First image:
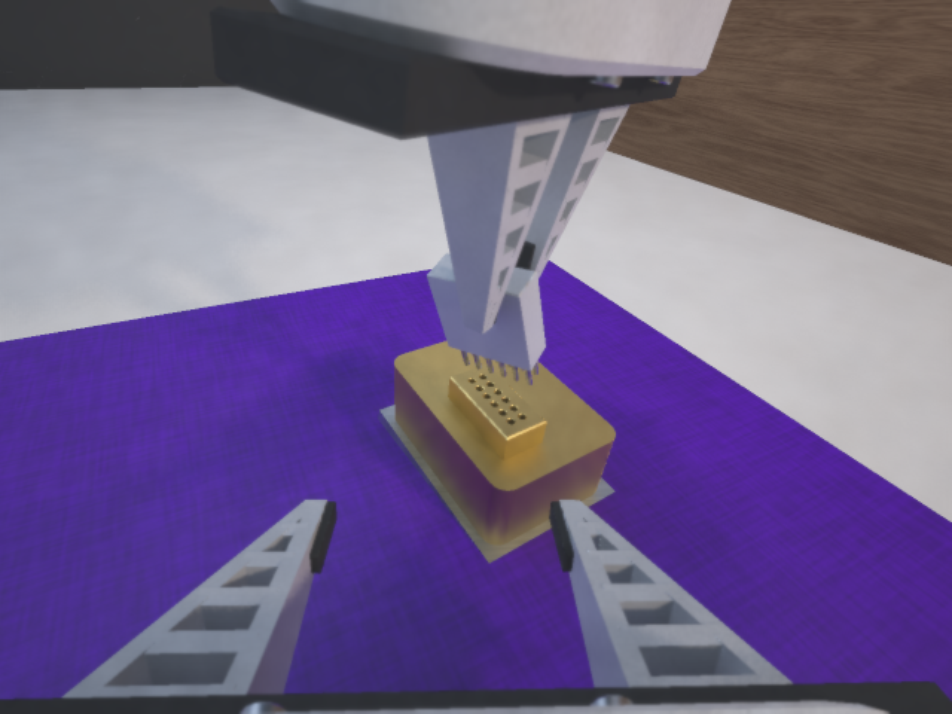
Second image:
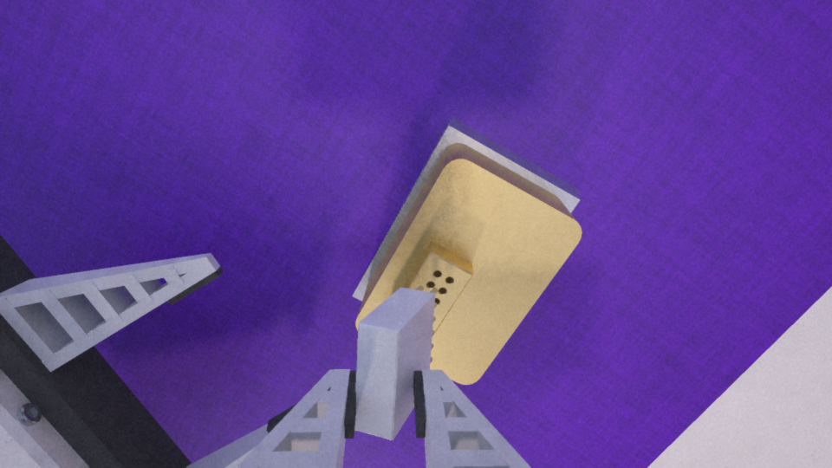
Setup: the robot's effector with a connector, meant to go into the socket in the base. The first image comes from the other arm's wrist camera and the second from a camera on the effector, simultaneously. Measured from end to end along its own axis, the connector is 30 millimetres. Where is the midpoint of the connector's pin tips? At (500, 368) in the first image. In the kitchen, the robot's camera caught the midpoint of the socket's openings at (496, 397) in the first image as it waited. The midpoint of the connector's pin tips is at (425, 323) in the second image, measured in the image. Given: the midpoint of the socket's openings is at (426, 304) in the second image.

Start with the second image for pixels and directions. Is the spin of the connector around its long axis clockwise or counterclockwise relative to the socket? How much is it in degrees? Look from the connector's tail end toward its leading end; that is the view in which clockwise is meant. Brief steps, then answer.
Across its leading end, its midline runs from (415, 322) to (435, 325)
Matched to the socket, that would run from (417, 318) to (433, 329)
So it's rolled about 27° counterclockwise
So: counterclockwise, 27°
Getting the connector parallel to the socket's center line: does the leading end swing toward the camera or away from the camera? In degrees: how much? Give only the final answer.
toward, 8°
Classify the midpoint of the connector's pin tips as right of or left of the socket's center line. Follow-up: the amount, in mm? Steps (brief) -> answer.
Leading end at (425, 323), socket at (426, 304)
Gap along the axis ≈ 9.8 mm
Pushed straight in, it lands at (426, 304)
Its miss has a component of 0.0 px right
Scale that way ≈ 3.87 px/mm
Offset = 0.0 / 3.87 = 0.0 mm
So: 0.0 mm
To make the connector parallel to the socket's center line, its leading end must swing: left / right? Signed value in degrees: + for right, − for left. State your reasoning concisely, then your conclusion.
Leading end at (425, 323)
30 mm back along its center line: (375, 382)
If it were straight, that would be at (420, 409)
The difference has a component of 46.3 px left
At about 5.44 px/mm, that's 46.3 / 5.44 = 8.5 mm
Its tail end leans asin(8.5 / 30) = 16° that way, so its leading end points right
So: -16
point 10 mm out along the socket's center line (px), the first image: (500, 367)
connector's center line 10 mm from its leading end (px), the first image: (494, 340)
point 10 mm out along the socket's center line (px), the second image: (425, 324)
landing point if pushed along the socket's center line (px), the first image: (496, 397)
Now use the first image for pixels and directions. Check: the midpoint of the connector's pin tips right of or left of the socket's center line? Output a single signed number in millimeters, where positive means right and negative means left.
0.0
